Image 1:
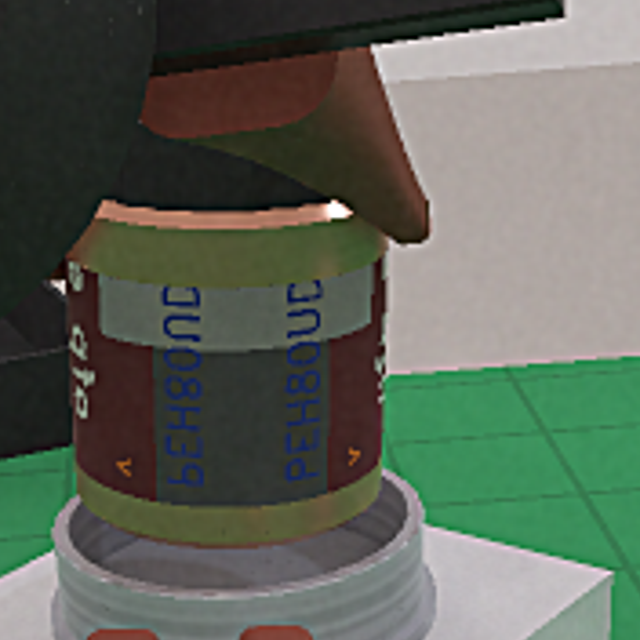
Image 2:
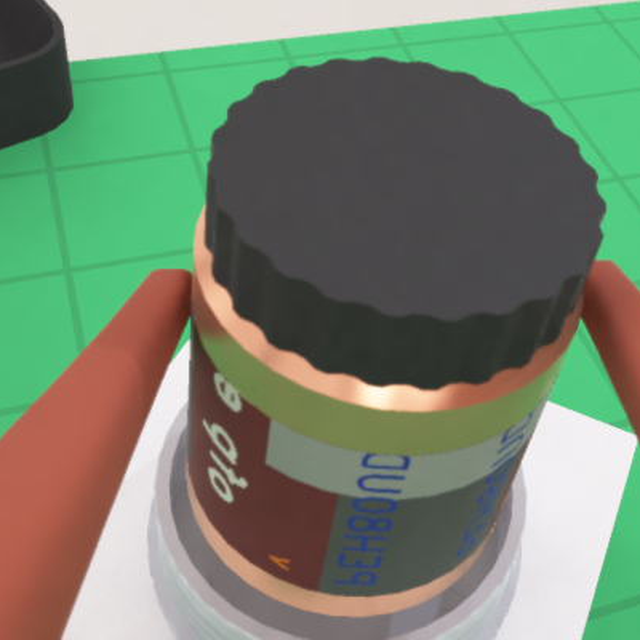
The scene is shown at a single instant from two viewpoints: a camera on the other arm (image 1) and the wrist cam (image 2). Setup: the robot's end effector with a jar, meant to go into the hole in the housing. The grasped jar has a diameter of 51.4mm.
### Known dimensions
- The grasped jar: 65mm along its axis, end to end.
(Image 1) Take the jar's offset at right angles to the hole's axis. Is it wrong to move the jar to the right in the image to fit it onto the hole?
No

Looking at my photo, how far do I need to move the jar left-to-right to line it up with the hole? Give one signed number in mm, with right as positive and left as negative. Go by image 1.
+1.3 mm

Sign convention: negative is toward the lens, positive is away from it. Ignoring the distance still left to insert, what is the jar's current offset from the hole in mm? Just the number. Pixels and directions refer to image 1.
-3.1

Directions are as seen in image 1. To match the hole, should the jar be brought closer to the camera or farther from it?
Farther

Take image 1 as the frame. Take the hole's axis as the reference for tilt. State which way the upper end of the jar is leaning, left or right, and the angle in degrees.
Right, 3 degrees
